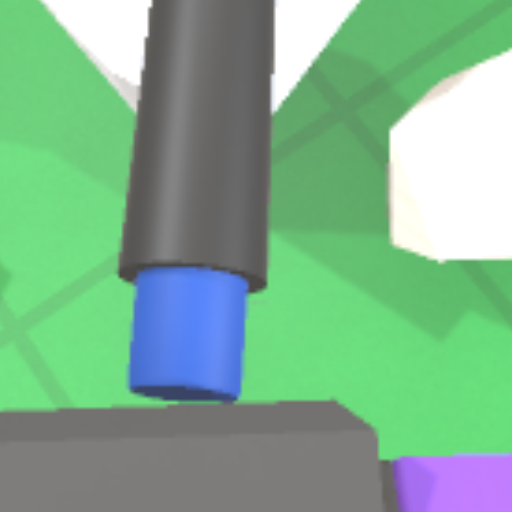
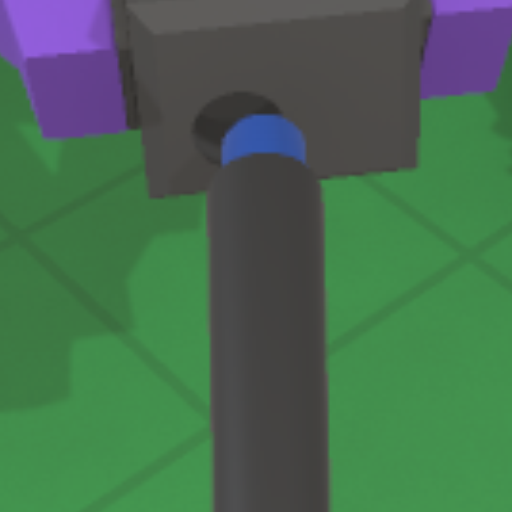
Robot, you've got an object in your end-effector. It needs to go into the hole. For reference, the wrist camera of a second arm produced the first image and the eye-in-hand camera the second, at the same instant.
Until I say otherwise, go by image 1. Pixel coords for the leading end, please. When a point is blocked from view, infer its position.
(183, 394)

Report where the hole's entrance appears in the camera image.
(216, 428)

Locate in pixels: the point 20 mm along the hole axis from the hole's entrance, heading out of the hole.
(204, 166)

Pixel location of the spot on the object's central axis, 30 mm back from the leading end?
(211, 20)

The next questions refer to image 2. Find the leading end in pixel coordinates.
(264, 146)

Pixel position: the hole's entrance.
(238, 130)

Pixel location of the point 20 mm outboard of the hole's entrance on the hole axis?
(262, 255)

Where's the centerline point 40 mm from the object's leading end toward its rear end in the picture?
(270, 435)

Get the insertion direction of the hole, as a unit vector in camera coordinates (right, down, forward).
[-0.14, -0.63, 0.76]

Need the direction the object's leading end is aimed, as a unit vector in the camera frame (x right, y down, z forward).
[-0.03, -0.63, 0.77]

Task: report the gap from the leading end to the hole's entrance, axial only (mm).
2.6 mm

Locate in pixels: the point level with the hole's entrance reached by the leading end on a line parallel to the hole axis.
(260, 131)

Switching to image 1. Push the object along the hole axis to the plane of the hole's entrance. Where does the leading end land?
(184, 430)

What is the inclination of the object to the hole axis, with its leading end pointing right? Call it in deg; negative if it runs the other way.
-6.5

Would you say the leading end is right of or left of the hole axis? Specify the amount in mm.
left, 2.3 mm

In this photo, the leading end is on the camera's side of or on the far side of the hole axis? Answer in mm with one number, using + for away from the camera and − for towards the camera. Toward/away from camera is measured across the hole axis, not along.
0.4

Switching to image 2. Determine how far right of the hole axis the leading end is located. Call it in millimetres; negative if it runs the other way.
2.2

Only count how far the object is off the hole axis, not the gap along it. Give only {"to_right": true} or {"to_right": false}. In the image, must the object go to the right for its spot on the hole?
{"to_right": false}
